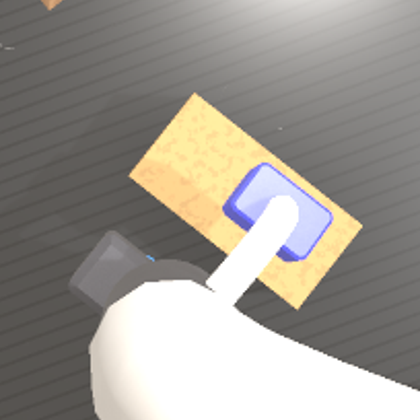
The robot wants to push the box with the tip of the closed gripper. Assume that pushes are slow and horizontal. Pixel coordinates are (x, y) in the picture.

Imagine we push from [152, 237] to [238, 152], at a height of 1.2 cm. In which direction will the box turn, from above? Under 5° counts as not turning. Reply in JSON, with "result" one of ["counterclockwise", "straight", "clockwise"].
{"result": "clockwise"}
